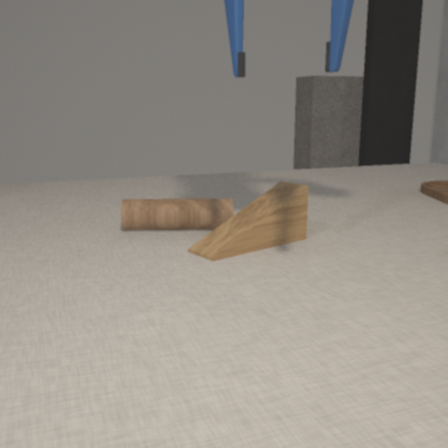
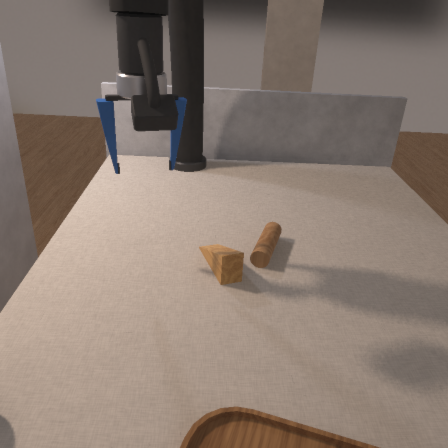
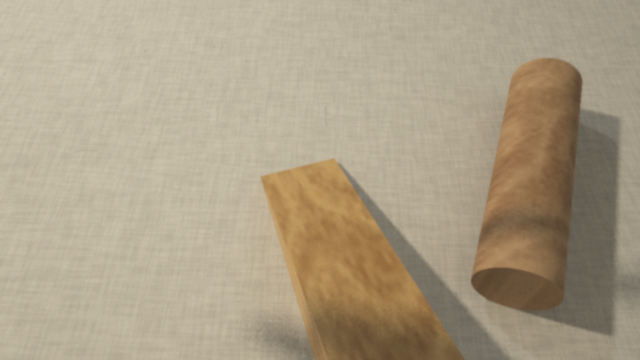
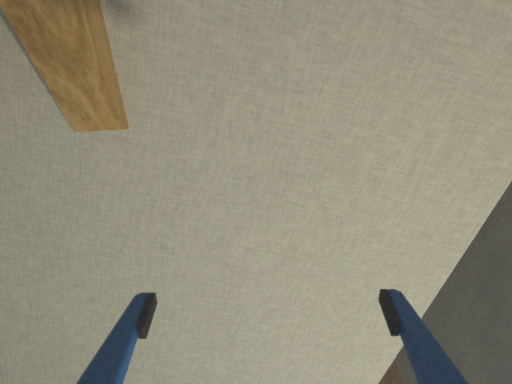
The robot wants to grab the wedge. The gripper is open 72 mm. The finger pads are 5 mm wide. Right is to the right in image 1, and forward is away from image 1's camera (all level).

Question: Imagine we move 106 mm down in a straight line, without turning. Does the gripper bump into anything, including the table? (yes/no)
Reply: no
